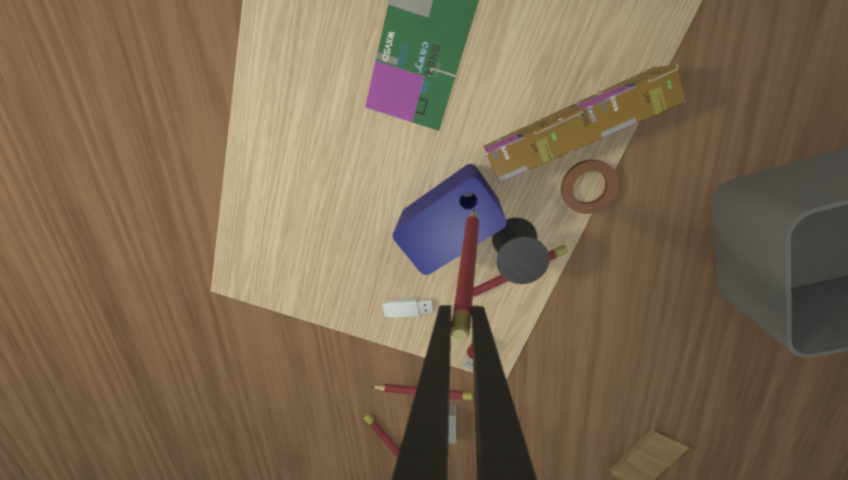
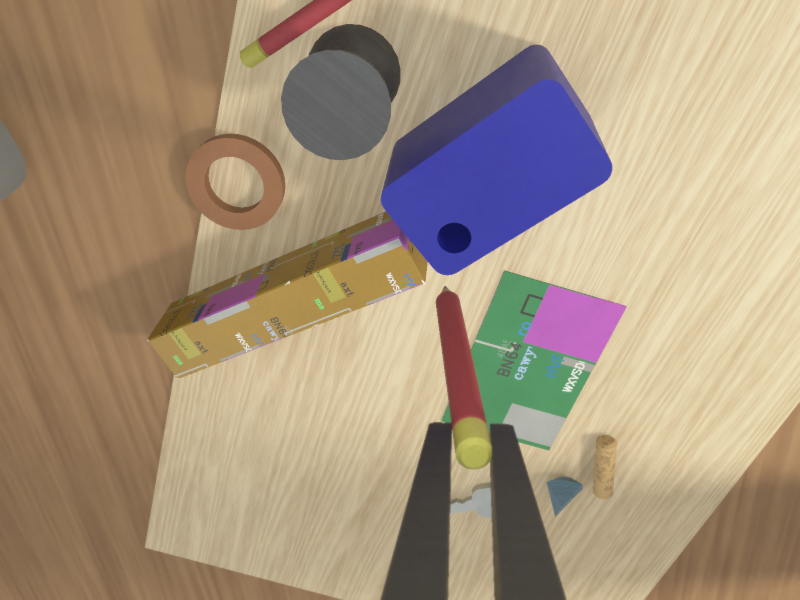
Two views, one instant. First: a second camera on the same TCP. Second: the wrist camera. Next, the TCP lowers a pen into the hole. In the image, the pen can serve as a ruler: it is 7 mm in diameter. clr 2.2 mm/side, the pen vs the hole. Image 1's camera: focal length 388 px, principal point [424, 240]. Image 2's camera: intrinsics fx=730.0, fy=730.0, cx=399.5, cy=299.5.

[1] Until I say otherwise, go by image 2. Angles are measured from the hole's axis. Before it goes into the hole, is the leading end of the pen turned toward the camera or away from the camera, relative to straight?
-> away

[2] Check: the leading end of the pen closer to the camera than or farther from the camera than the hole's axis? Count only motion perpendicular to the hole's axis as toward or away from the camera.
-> farther

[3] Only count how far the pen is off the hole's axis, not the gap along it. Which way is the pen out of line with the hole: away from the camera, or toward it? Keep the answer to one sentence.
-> It is out of line away from the camera.

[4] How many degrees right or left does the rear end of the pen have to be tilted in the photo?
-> 5° left.

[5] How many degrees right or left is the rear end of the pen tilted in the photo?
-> 5° right.

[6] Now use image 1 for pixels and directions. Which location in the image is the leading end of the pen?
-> [473, 209]

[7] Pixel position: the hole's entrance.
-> [468, 200]

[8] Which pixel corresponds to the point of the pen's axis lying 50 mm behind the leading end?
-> [467, 262]

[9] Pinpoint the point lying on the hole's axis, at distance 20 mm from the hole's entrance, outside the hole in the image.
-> [469, 210]

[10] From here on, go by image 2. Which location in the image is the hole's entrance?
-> [454, 238]

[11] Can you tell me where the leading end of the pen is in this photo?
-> [445, 287]

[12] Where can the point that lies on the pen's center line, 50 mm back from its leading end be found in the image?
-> [457, 356]

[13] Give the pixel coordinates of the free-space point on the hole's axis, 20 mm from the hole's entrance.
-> [453, 267]

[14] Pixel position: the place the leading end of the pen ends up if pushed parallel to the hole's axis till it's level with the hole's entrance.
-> [447, 246]

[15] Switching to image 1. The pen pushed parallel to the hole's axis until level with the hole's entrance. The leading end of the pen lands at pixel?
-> [472, 196]

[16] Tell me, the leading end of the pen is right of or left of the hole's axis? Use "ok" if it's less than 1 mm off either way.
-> right

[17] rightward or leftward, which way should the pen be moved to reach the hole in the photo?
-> leftward
